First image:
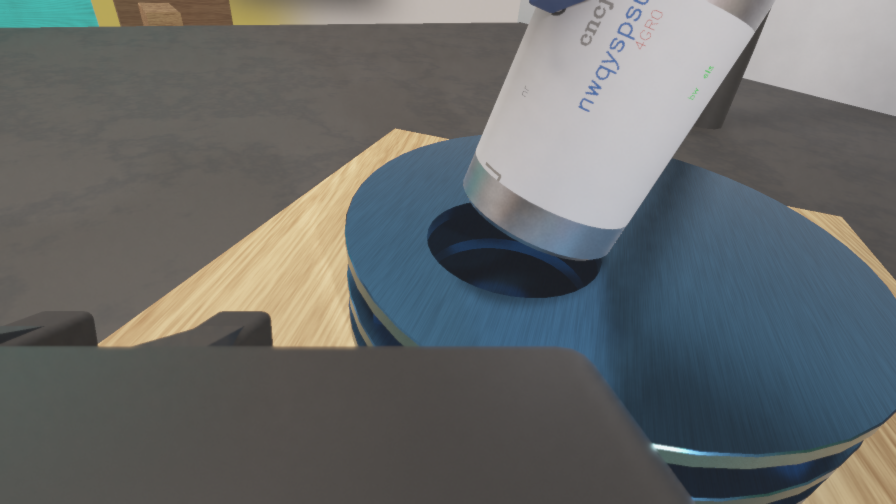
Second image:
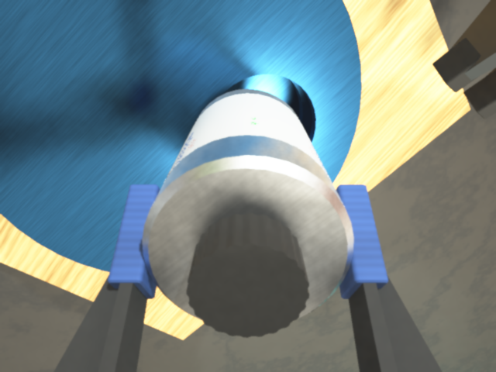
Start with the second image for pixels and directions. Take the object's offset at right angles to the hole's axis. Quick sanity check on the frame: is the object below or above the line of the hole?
Below

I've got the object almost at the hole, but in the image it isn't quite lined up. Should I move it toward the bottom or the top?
top

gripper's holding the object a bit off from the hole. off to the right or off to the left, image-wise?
to the left

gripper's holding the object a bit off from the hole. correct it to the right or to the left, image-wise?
to the right

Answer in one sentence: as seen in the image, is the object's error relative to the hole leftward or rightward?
Its error is leftward.

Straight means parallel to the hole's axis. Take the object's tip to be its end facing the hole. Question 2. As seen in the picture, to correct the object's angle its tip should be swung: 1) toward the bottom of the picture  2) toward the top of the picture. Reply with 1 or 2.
2

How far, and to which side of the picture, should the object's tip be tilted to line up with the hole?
15° to the left

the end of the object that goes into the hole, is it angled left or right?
right
